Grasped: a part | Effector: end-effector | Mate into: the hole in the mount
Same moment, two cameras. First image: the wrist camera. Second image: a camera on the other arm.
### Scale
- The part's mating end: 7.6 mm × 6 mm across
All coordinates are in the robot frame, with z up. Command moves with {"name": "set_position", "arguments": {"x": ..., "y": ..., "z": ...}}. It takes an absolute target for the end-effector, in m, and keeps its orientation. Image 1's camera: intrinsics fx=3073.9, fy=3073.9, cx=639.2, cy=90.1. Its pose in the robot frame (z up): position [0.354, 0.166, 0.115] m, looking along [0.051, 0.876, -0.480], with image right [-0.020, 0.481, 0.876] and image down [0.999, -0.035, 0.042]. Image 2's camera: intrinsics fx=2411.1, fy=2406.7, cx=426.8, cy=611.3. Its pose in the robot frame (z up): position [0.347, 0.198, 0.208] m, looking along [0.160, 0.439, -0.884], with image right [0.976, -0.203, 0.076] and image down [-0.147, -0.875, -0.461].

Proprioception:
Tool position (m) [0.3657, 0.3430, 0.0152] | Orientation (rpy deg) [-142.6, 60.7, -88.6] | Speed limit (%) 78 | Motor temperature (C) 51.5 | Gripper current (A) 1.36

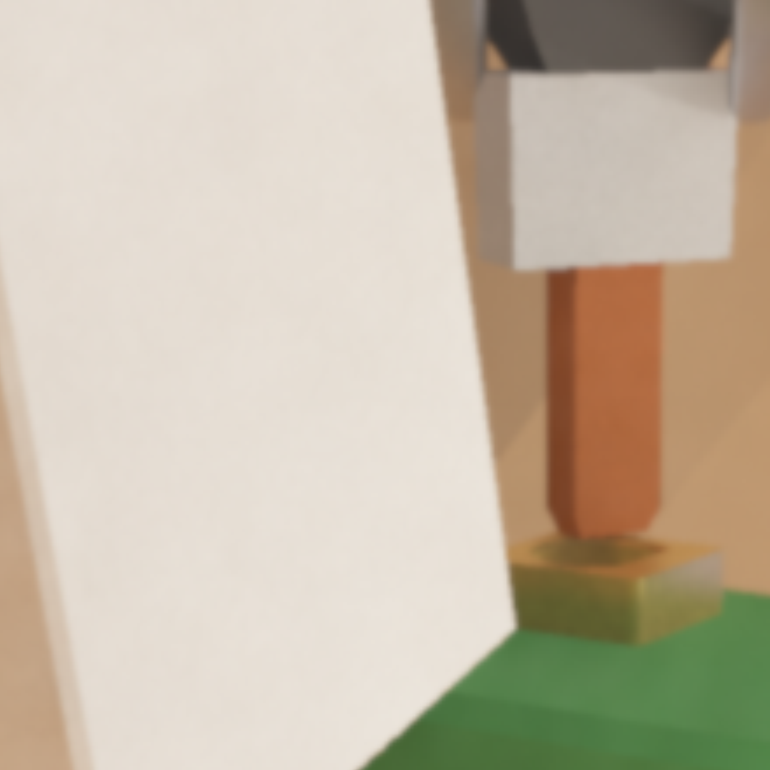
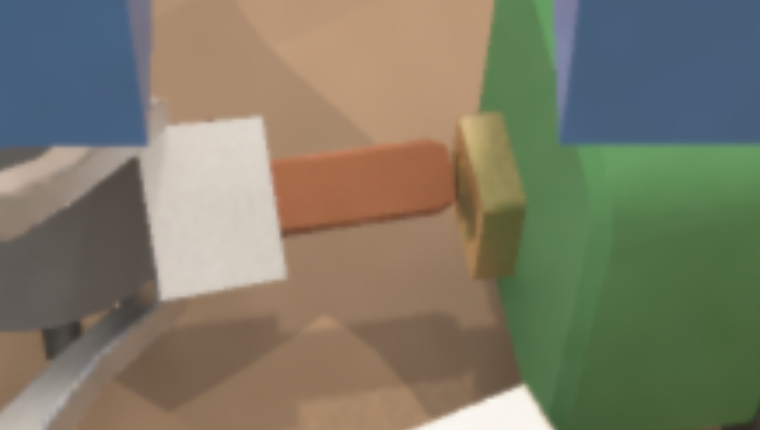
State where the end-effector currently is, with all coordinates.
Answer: [0.3657, 0.3430, 0.0152]
